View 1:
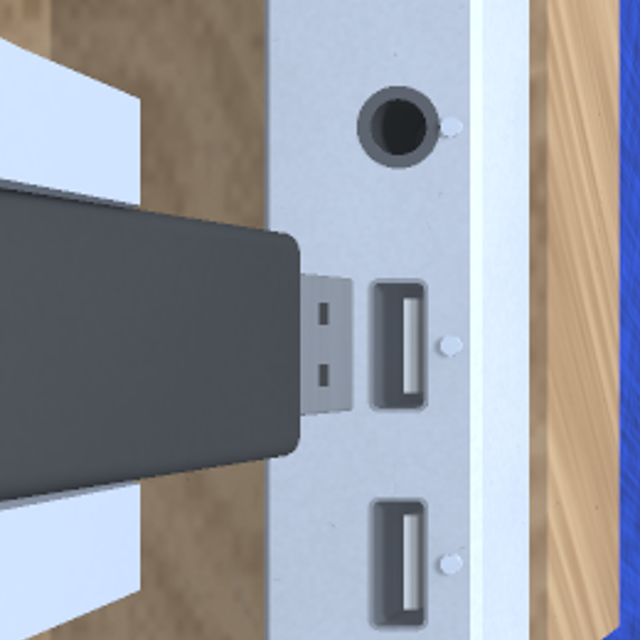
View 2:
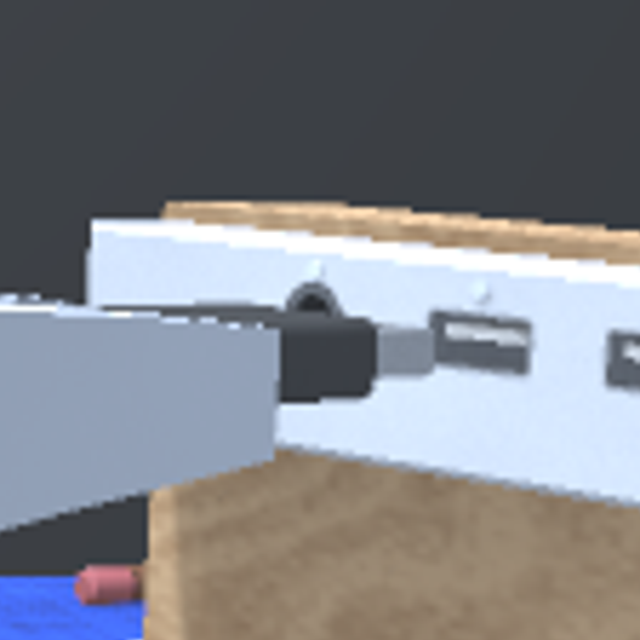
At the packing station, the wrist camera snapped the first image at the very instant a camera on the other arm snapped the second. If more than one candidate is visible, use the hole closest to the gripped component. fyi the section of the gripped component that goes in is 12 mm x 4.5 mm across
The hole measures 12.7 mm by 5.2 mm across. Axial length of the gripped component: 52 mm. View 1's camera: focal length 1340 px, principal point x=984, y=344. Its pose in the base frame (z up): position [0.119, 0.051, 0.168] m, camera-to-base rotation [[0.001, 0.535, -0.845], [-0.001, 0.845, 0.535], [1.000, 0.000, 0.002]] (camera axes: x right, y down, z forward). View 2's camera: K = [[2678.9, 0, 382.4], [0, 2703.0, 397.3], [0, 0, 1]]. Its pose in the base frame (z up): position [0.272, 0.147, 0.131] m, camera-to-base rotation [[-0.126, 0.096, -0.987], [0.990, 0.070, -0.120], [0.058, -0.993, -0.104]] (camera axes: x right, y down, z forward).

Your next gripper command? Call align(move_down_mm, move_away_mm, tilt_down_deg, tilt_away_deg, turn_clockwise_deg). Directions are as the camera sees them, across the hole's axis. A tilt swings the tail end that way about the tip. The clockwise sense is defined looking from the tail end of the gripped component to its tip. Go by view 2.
align(0.0, -0.1, 0, 0, 0)
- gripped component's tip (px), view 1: x=329, y=344
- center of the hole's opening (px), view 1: x=398, y=345
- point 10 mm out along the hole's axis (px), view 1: x=352, y=345
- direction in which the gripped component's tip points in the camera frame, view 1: [0.00, 0.00, 1.00]
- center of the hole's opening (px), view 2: x=478, y=342
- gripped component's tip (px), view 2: x=386, y=346
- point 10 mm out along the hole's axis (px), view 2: x=416, y=345
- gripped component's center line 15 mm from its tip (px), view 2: x=283, y=351
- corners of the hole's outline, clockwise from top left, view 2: x=430, y=310, x=530, y=322, x=527, y=375, x=427, y=361
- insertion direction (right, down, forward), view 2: [0.64, -0.04, 0.77]
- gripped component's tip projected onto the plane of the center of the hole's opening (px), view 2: x=477, y=342
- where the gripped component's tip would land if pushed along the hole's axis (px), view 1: x=398, y=344
